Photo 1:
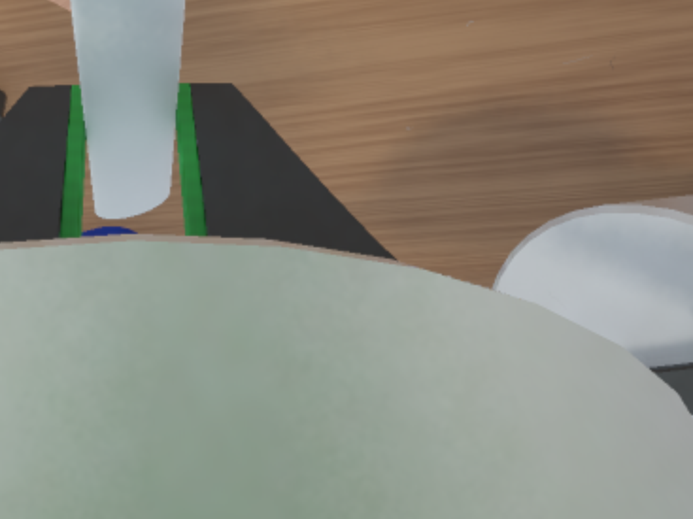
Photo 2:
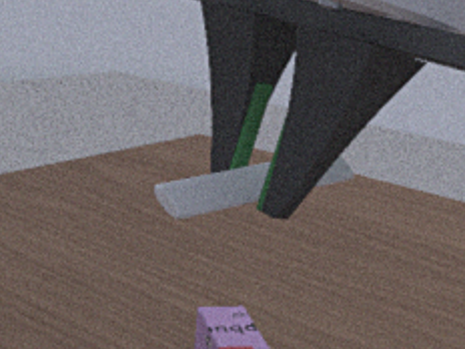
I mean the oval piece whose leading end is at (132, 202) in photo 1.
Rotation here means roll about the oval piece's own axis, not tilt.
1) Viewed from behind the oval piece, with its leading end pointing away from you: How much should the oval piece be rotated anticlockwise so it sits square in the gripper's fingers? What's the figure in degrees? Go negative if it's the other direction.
-17.4
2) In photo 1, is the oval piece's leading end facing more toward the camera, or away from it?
away
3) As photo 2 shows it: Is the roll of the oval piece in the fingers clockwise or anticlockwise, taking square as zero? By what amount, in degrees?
clockwise, 17.4°
